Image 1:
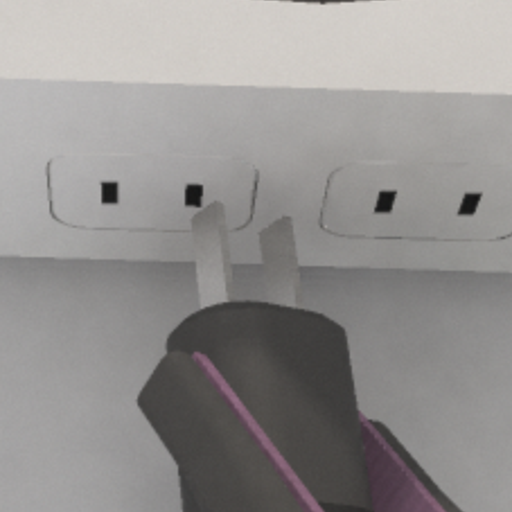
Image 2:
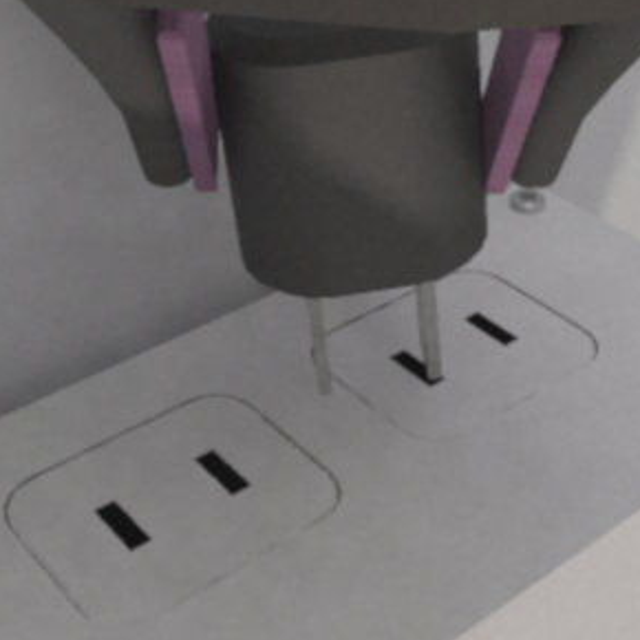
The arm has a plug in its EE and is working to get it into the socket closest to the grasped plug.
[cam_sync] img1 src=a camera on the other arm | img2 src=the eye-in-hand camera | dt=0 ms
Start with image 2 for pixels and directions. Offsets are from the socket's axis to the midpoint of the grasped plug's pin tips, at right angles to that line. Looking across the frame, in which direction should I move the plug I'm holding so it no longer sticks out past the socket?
To the right.
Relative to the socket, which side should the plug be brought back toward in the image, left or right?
Right
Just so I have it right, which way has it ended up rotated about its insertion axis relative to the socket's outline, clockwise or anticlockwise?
Clockwise
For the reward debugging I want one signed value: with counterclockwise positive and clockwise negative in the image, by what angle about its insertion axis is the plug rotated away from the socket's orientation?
-33.0°
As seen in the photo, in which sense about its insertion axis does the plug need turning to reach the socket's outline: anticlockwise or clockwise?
anticlockwise
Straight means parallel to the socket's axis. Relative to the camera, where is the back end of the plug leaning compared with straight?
Toward the camera
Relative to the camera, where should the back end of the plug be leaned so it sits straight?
Away from the camera
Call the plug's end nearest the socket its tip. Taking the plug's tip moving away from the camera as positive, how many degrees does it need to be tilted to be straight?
-4.1°
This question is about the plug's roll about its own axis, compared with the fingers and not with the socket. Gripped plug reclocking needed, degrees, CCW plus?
-6.6°
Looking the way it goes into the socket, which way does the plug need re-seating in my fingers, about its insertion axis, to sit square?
Clockwise
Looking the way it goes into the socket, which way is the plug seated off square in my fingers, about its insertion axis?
Counterclockwise
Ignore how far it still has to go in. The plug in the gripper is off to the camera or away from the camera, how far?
To the camera, 10 mm.
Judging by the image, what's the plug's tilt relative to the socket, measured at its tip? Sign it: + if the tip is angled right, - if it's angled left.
5.5°
